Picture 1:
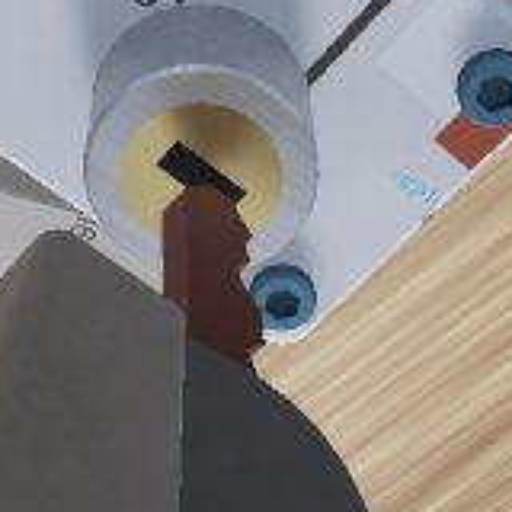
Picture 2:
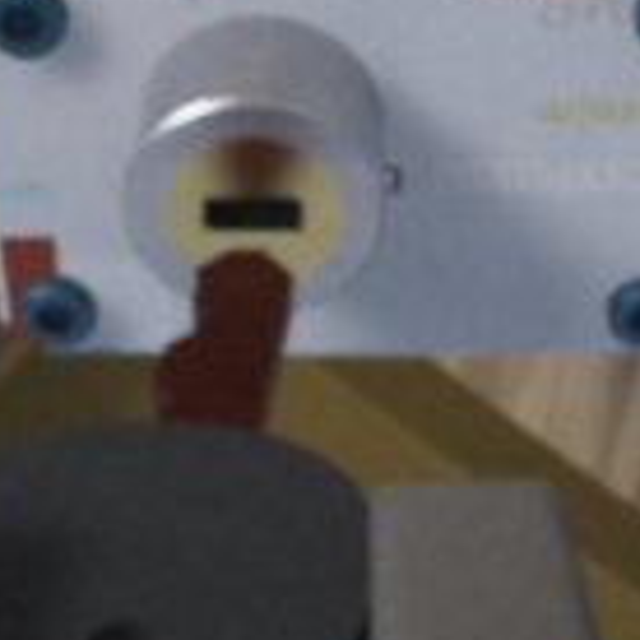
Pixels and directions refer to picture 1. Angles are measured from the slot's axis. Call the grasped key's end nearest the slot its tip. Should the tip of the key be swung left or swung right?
It should be swung right.
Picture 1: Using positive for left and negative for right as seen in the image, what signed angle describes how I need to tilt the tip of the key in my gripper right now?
-2°
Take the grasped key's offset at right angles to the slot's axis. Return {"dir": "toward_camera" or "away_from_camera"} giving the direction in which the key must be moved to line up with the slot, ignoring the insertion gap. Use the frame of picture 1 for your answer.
{"dir": "away_from_camera"}
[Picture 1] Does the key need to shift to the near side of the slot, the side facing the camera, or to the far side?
far
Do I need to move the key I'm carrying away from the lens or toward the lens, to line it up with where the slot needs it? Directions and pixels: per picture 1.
I need to move it away from the lens.
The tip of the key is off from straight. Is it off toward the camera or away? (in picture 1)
toward
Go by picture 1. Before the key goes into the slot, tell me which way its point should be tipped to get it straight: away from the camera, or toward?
Away
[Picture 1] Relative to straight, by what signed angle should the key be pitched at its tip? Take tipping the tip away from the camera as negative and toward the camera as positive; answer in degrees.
-6°
